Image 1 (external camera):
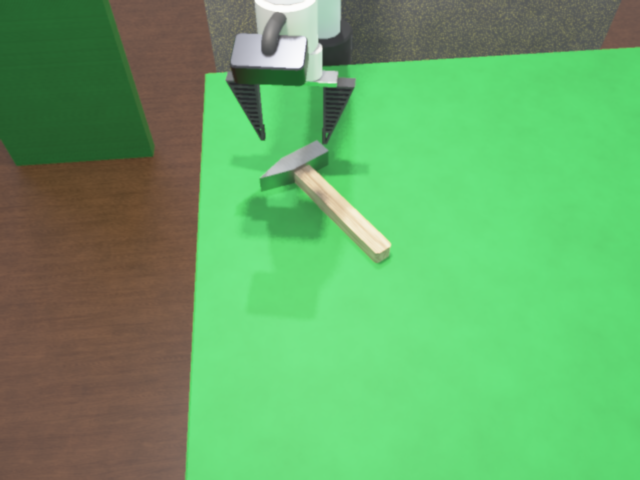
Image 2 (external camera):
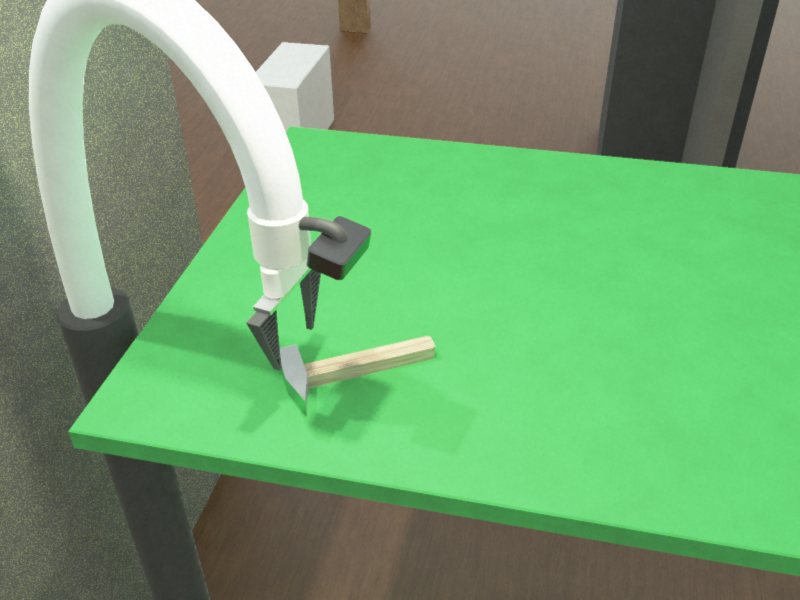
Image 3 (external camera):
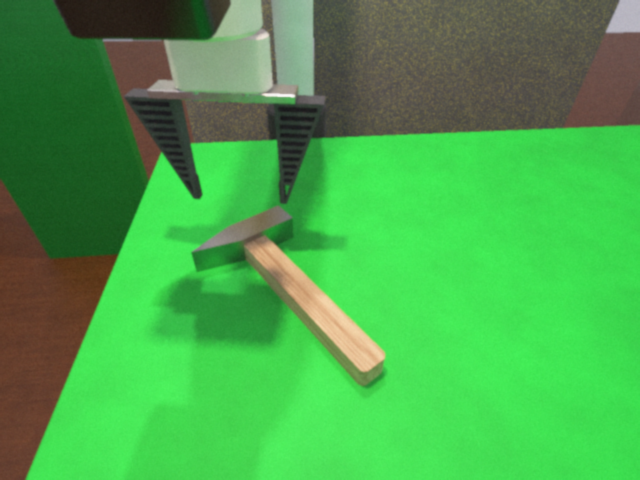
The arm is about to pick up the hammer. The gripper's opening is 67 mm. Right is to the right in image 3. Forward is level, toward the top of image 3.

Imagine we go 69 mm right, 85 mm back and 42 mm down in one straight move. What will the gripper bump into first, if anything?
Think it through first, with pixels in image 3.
Path of the gripper's tip: [240, 199] to [323, 311]
Height above the table: 59 mm to 17 mm
Nothing is in the way.
Answer: Nothing
